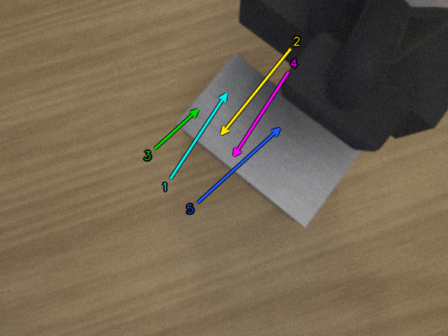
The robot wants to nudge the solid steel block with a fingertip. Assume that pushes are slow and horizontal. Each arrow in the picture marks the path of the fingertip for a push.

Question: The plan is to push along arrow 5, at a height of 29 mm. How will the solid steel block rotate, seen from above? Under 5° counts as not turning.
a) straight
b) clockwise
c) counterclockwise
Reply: a
